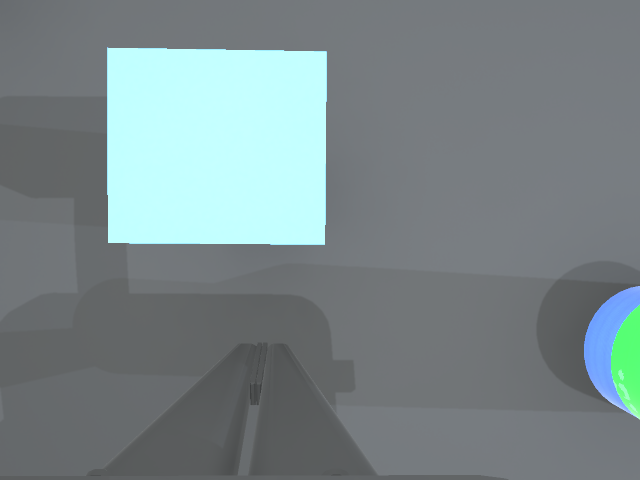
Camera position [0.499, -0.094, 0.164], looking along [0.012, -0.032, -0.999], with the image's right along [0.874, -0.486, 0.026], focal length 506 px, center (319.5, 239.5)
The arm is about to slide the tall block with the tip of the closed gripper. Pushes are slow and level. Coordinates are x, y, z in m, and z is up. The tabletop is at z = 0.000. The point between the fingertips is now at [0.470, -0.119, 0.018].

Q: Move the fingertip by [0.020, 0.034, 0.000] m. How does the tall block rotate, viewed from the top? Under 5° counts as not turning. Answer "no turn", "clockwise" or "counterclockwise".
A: no turn
